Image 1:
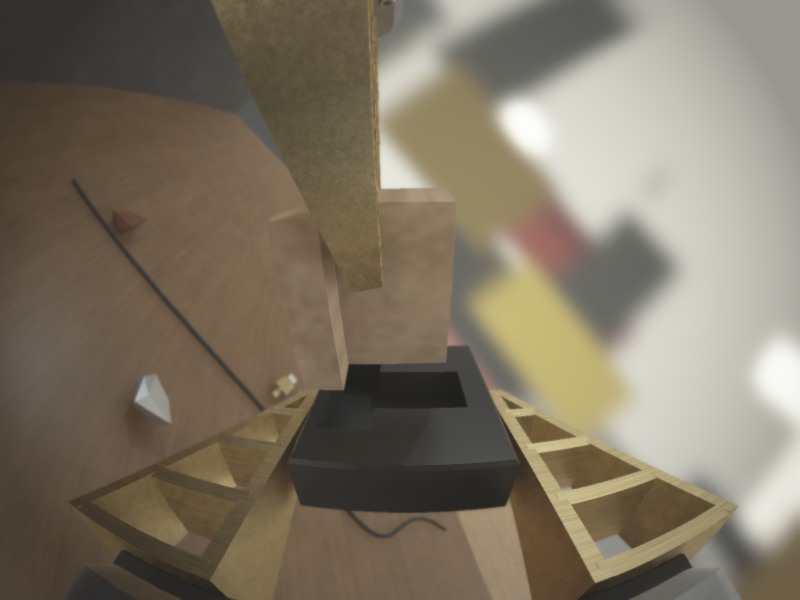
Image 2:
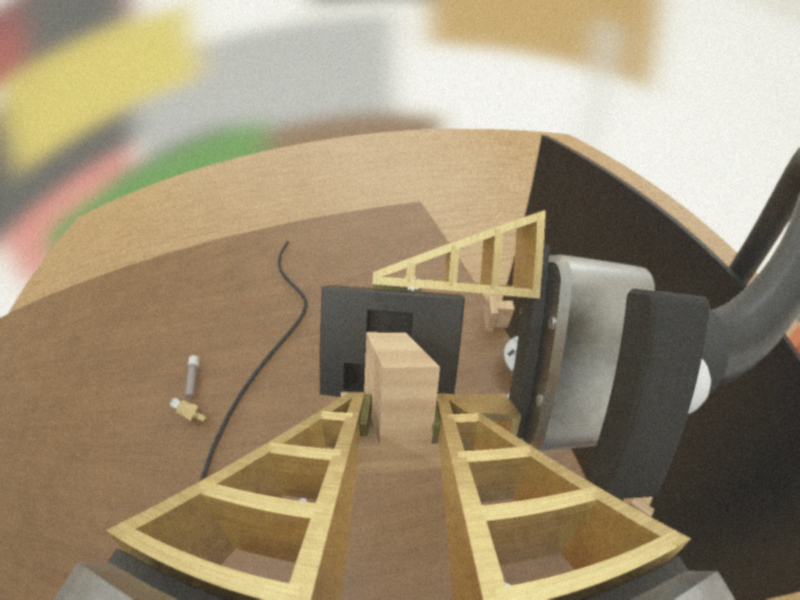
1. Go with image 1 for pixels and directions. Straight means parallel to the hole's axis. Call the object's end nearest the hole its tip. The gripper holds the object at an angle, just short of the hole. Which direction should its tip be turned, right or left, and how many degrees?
Left, 2 degrees
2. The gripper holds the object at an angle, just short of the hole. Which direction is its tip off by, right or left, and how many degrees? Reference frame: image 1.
Right, 2 degrees
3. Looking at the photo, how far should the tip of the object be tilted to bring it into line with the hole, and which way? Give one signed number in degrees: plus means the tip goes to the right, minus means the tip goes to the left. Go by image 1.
-2°
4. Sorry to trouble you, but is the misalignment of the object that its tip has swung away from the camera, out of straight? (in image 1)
Yes
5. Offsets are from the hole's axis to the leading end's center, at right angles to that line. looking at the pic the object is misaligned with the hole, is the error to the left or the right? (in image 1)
to the left
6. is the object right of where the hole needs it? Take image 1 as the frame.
no
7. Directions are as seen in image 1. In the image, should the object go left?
No
